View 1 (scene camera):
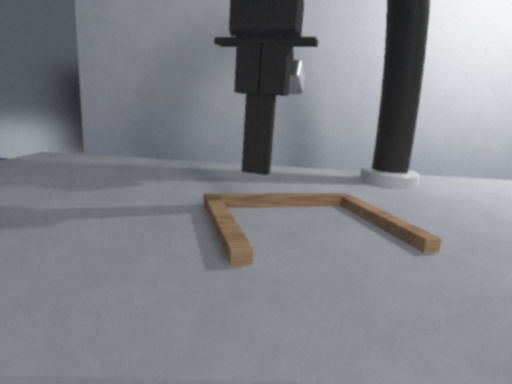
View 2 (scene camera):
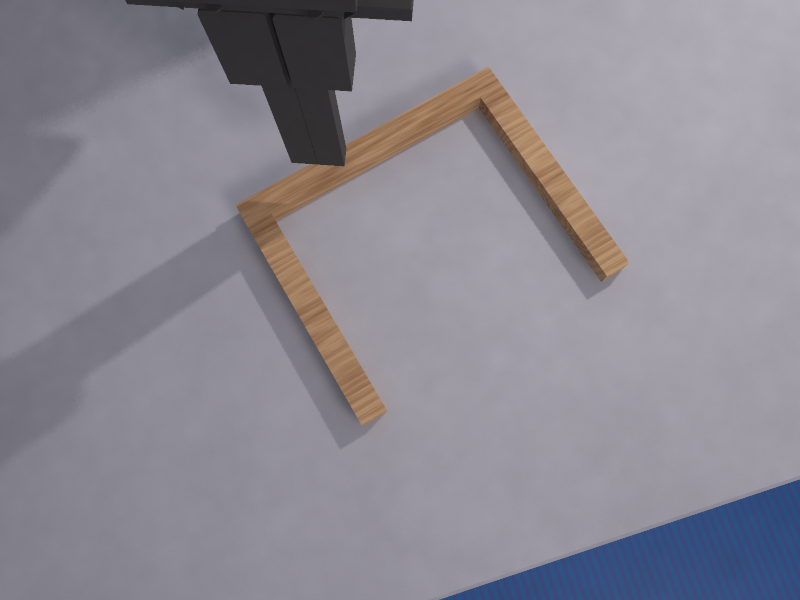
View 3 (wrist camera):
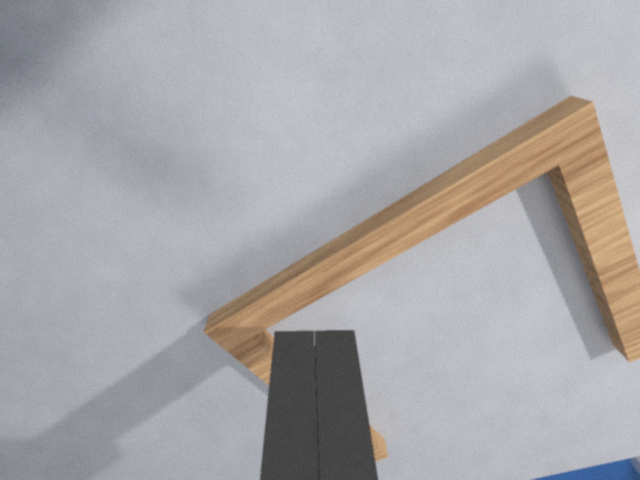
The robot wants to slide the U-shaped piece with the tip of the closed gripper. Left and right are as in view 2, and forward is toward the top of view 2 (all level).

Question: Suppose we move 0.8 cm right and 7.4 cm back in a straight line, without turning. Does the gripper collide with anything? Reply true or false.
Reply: false
